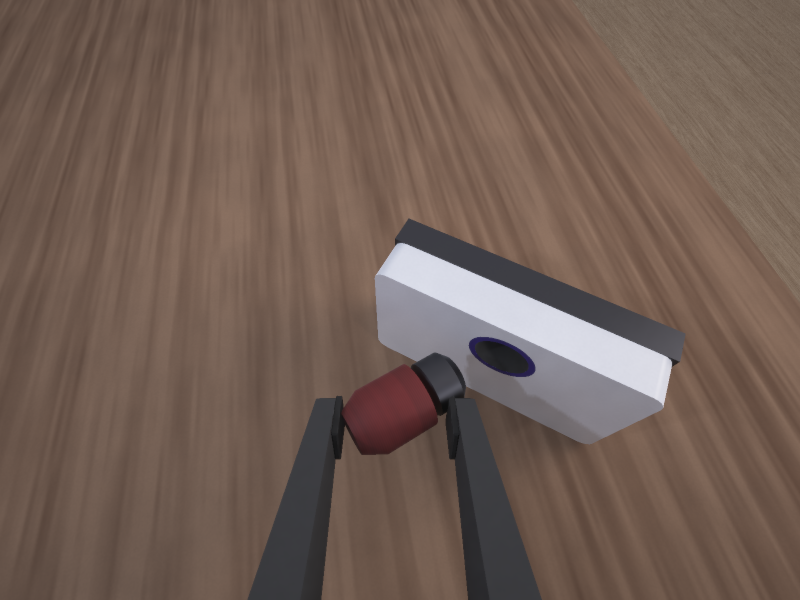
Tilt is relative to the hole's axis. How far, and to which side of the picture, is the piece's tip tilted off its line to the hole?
31° to the right
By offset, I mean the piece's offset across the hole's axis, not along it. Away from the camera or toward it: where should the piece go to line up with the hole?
Away from it
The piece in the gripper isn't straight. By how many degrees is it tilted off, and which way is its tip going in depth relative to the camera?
3°, tip away from the camera
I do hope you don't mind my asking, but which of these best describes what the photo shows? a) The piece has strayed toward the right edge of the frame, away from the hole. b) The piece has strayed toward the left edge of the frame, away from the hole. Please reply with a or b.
b
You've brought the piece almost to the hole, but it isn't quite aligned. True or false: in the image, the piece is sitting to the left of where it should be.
True
